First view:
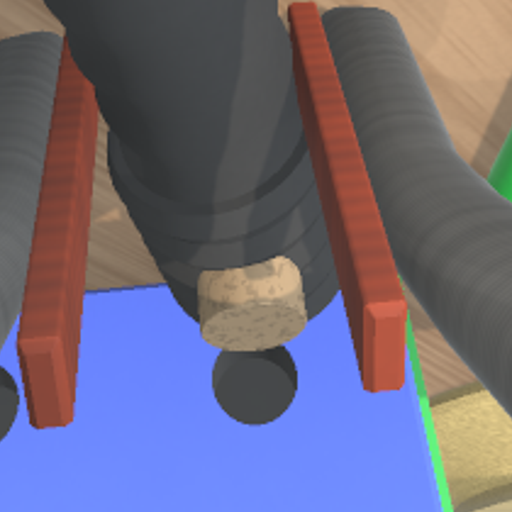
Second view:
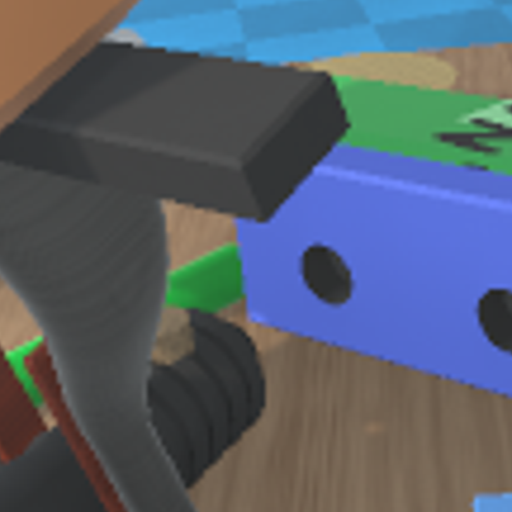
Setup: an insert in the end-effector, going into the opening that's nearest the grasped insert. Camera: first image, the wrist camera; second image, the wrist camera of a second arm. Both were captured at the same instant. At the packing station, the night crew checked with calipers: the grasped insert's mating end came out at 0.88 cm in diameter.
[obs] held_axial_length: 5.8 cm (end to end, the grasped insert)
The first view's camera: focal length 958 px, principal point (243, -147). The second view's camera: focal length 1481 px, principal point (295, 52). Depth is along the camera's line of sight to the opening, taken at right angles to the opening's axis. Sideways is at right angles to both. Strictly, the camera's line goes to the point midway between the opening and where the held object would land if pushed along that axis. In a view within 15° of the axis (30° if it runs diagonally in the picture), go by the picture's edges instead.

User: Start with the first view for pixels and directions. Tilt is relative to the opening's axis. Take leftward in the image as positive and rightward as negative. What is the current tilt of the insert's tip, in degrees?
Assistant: -10°
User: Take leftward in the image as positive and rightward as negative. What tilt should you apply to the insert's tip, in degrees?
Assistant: 10°
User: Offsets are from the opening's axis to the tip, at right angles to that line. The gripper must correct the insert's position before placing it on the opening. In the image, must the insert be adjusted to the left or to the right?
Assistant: To the left
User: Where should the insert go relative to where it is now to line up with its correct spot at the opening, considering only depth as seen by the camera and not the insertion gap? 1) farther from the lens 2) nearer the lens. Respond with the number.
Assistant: 2
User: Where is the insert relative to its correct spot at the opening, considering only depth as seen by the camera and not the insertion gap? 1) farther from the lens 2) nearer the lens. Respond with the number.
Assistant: 1
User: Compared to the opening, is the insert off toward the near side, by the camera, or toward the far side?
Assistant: Toward the far side, 3.0 mm.
